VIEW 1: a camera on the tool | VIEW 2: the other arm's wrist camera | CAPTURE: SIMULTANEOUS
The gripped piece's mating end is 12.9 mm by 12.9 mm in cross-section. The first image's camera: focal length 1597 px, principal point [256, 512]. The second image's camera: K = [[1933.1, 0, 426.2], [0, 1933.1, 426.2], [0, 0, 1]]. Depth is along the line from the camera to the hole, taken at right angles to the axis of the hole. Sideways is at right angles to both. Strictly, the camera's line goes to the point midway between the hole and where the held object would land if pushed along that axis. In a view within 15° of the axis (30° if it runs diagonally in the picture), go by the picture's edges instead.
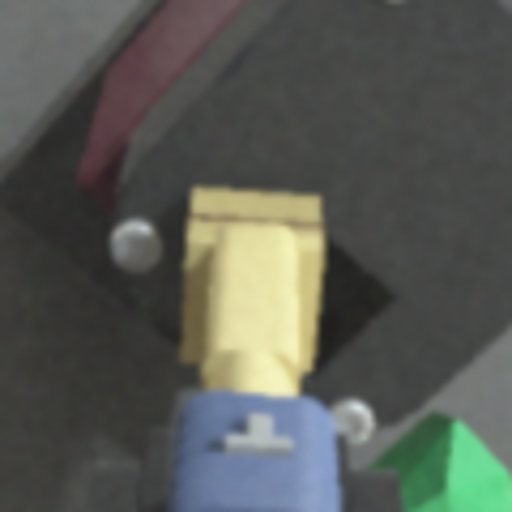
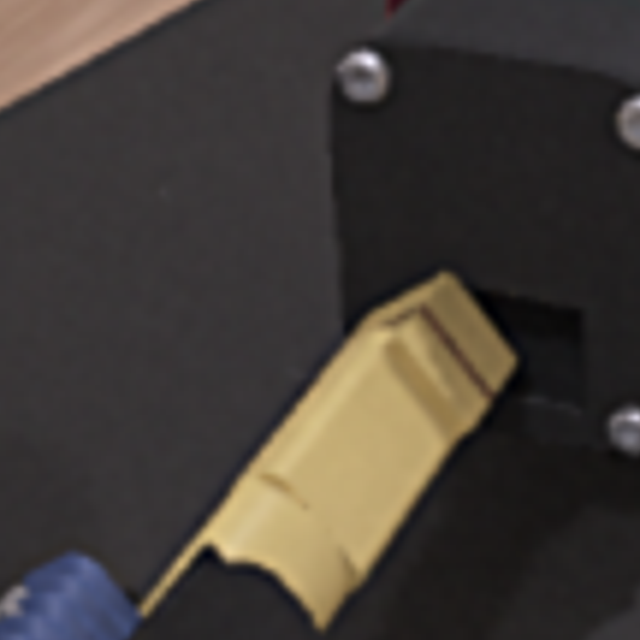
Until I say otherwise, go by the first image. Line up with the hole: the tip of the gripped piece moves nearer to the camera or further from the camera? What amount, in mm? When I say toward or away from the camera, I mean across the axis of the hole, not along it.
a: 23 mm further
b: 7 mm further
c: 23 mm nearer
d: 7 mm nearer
b
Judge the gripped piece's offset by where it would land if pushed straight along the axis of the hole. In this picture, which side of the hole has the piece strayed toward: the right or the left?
It has strayed toward the left.
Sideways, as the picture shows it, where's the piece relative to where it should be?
Too far left
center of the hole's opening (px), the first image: [308, 301]
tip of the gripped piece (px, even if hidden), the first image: [252, 248]
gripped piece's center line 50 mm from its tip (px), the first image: [244, 501]
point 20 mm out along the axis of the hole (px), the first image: [311, 388]
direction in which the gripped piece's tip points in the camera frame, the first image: [0.01, -0.53, 0.85]
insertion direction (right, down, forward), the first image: [0.01, -0.53, 0.85]
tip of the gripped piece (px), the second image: [444, 335]
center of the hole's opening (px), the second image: [525, 349]
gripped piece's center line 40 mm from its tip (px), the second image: [289, 545]
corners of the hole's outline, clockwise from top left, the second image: [469, 288], [582, 311], [580, 410], [470, 386]
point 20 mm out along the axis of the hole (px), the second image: [458, 448]
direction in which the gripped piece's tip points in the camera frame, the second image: [0.39, -0.55, 0.74]
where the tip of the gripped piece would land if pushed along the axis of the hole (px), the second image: [450, 326]
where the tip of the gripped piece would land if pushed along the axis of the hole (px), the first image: [252, 241]
